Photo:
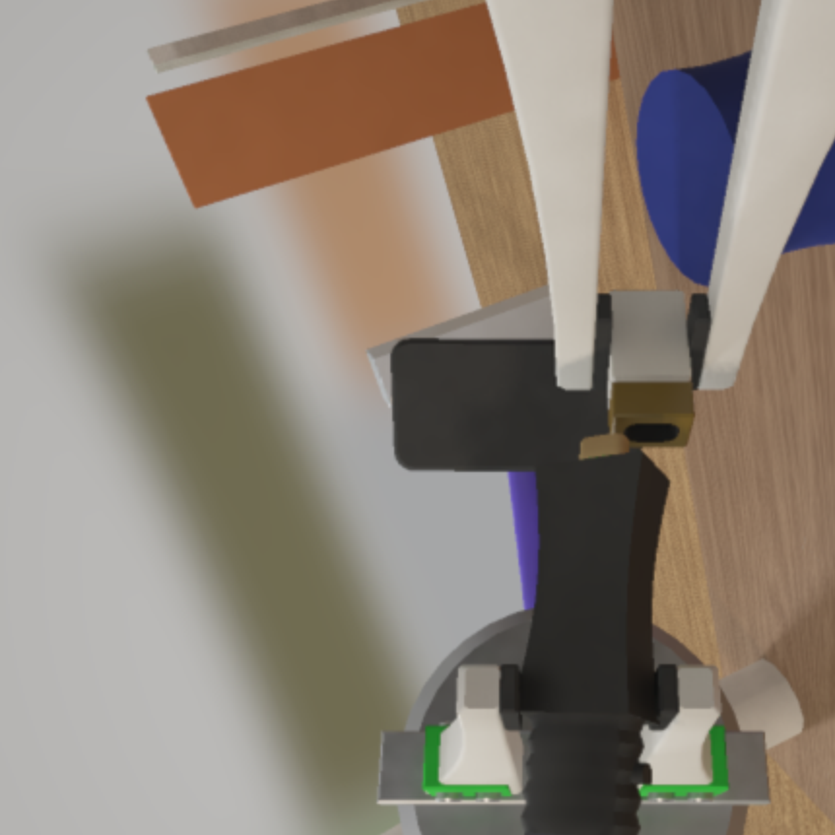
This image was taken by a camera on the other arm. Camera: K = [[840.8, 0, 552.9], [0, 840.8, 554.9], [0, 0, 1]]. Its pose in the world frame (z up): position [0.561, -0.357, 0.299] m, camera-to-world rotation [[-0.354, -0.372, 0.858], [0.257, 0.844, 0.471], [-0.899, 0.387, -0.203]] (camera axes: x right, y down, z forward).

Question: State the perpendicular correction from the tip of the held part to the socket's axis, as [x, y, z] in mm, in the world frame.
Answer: [-2.1, 2.1, -6.1]
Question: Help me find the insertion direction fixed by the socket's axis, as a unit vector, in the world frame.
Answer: [0.71, -0.55, -0.44]
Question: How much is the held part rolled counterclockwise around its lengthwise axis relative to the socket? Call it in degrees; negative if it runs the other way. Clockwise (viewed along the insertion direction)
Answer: 28
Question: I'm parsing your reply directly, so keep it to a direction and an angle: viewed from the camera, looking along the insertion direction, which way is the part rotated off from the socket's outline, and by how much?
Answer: counterclockwise 28°
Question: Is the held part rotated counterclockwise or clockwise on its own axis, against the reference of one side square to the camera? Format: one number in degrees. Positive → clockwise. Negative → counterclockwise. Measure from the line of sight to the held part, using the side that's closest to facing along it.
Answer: -26
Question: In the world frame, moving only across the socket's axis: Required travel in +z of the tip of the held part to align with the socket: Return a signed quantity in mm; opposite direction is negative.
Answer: -6
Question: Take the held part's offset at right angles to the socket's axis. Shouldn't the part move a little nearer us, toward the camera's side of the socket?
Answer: No
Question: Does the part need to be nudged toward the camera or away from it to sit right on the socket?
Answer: Away from it
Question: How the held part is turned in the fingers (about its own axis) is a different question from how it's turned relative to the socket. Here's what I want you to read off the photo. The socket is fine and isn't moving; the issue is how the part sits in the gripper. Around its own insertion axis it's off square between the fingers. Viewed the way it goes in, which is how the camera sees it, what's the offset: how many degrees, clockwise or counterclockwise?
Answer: 28 degrees counterclockwise
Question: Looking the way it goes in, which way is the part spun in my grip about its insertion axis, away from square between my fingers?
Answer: Counterclockwise
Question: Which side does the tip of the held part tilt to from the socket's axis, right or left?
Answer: right
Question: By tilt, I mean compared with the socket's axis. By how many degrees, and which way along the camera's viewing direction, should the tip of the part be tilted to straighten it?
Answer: 8° away from the camera
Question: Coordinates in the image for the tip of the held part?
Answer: (605, 440)
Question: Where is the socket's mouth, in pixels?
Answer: (651, 433)
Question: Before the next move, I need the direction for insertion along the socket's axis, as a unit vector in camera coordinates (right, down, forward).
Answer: [0.00, -0.90, 0.44]
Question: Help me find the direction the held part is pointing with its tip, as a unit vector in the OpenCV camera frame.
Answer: [0.08, -0.95, 0.30]
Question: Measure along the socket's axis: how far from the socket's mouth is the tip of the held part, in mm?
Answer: 2 mm
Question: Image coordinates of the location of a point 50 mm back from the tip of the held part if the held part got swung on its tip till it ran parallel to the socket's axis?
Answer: (616, 800)
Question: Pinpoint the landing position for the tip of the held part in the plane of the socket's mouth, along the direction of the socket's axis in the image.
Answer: (604, 431)
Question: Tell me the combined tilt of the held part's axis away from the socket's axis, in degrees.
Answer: 9 degrees
